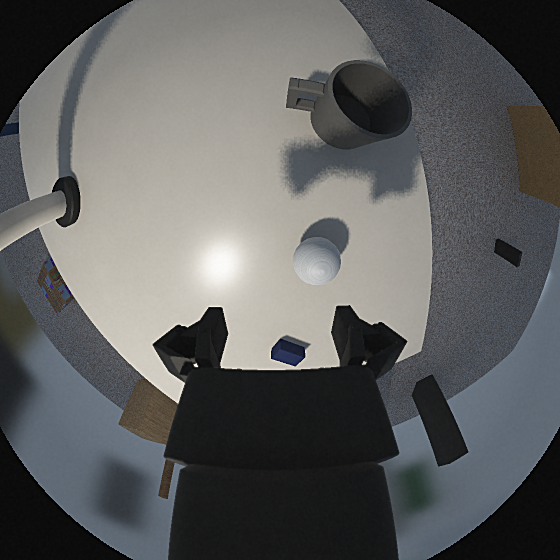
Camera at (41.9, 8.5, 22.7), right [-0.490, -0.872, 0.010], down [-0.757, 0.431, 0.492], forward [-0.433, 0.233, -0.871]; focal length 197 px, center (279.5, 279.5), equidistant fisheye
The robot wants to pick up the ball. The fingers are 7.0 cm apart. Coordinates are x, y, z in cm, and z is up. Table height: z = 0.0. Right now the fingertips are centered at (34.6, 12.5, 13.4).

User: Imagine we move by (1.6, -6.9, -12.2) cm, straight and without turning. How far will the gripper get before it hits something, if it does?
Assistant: All the way

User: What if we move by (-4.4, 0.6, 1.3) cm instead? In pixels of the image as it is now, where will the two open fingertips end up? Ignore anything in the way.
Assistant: (254, 375) and (348, 370)

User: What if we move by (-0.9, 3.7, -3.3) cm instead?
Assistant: (208, 318) and (288, 318)

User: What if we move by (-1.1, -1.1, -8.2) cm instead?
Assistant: (258, 269) and (327, 269)

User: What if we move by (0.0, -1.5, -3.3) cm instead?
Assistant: (250, 285) and (341, 284)
